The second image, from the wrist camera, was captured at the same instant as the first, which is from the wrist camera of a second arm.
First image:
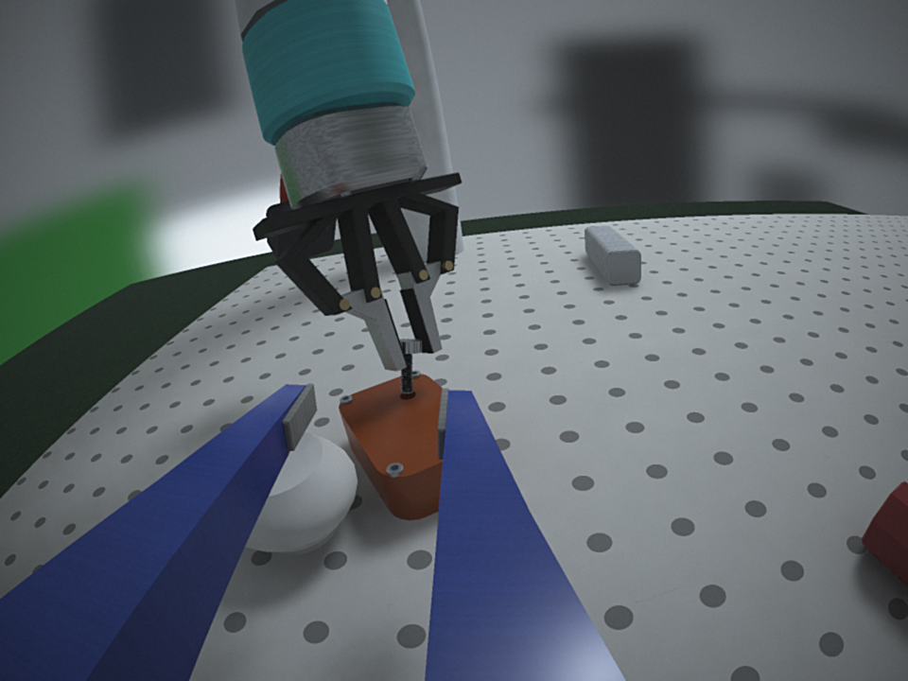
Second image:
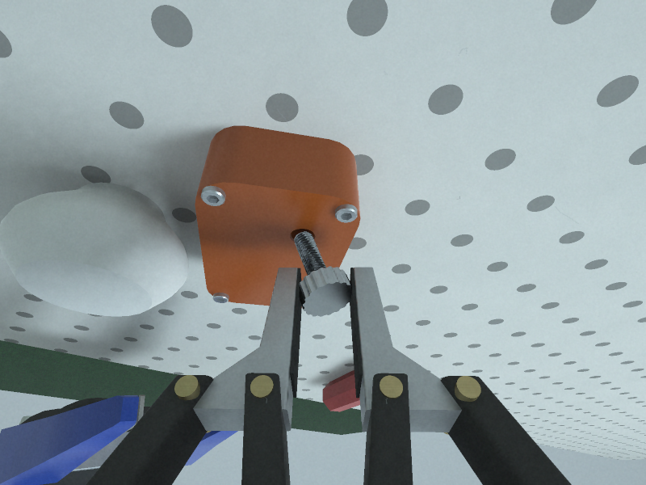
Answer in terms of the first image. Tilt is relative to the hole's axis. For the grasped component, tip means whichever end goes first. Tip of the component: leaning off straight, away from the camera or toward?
Toward

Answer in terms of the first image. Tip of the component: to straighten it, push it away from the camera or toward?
Away

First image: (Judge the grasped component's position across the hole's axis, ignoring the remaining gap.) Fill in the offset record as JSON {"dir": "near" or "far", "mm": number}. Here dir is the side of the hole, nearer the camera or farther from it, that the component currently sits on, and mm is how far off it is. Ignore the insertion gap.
{"dir": "far", "mm": 0.7}

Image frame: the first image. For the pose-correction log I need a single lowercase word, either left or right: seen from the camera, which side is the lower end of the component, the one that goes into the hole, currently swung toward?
left

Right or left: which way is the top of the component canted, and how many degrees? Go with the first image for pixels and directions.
Right, 12 degrees
